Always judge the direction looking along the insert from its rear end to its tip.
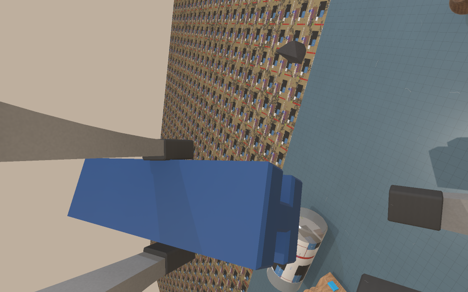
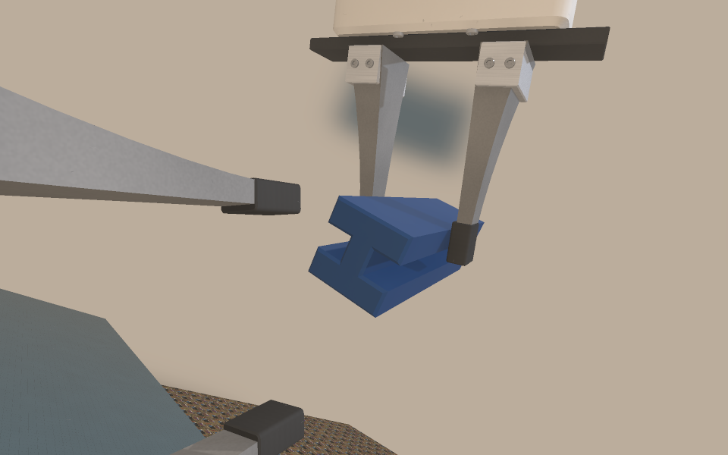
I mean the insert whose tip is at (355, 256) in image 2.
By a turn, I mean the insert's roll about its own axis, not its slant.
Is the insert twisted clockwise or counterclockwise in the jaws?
counterclockwise
